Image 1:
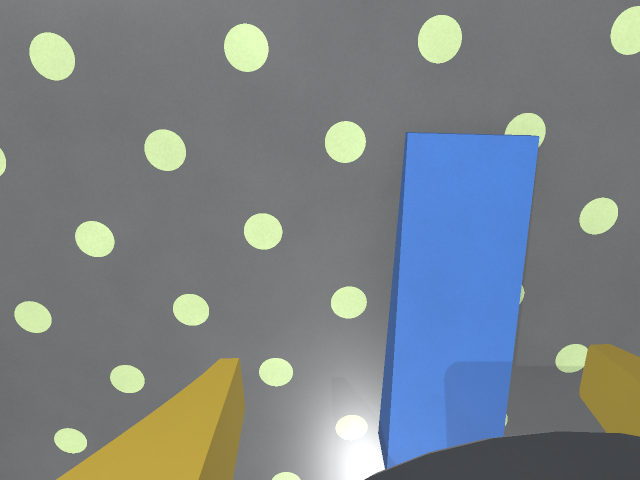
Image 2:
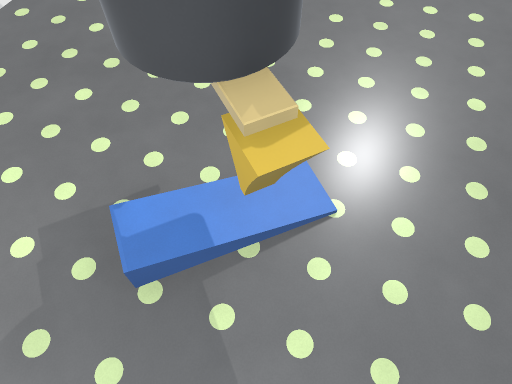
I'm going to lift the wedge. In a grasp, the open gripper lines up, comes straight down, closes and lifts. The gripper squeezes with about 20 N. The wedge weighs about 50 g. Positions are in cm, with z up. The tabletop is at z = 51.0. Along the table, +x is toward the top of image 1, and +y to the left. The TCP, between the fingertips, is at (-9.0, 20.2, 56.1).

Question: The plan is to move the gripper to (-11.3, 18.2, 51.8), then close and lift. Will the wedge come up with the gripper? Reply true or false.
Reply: true

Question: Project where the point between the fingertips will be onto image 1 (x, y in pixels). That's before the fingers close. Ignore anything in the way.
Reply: (436, 351)

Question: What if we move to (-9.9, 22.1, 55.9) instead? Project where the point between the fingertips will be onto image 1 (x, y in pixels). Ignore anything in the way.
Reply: (332, 402)

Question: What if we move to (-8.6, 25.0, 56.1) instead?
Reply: (205, 363)

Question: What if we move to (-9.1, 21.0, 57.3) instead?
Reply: (385, 414)

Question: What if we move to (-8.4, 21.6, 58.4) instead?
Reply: (362, 429)

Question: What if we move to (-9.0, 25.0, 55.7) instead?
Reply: (210, 368)

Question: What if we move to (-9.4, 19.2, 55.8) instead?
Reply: (446, 381)

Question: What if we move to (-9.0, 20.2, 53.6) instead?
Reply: (394, 321)

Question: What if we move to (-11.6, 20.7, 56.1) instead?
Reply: (383, 462)
